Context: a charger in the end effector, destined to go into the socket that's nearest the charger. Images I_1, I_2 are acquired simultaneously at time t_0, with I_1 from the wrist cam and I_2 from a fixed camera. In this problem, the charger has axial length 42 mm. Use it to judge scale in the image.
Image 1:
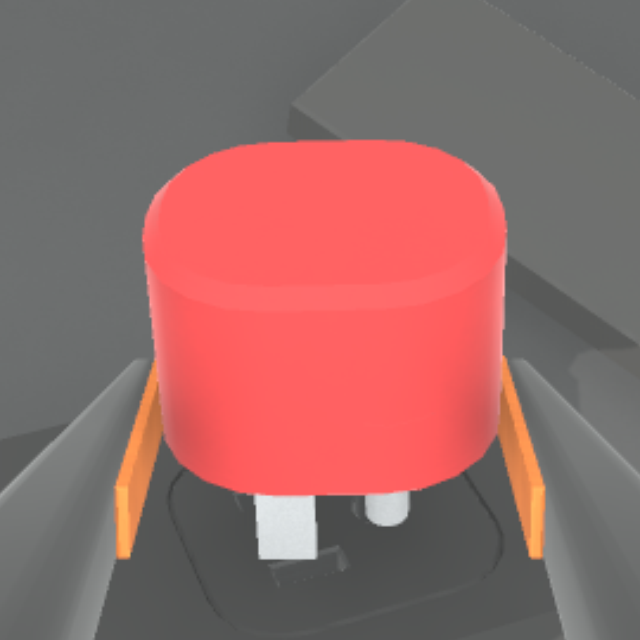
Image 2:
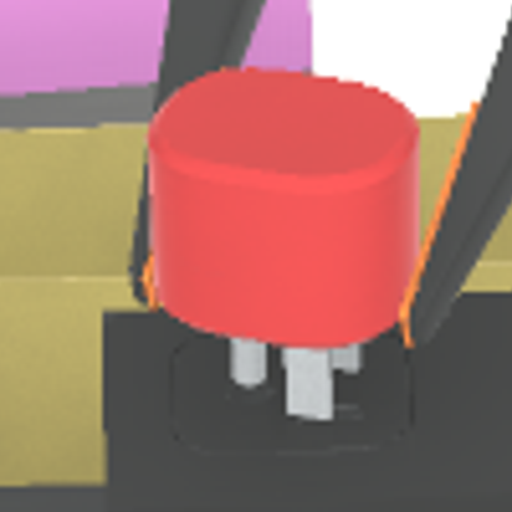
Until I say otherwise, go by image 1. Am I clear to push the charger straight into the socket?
Not yet. Roll the charger 21° counterclockwise, as seen from its back end. Then push it straight in.
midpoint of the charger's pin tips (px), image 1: (334, 515)
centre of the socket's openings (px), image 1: (332, 516)
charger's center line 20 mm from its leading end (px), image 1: (329, 377)
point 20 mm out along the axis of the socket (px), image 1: (329, 377)
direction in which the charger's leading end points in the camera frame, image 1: [0.03, 0.81, 0.58]
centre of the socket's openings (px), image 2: (291, 388)
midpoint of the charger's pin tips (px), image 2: (289, 385)
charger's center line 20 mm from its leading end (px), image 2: (286, 261)
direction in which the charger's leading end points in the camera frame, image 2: [0.02, 0.72, 0.69]
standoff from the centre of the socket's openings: 0.3 mm
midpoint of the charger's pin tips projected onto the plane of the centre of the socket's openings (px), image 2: (289, 387)
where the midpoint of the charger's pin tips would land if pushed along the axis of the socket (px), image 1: (335, 517)

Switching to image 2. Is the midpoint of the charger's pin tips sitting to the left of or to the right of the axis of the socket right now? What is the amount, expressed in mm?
0.2 mm left

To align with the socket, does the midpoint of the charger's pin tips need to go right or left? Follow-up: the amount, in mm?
0.2 mm right
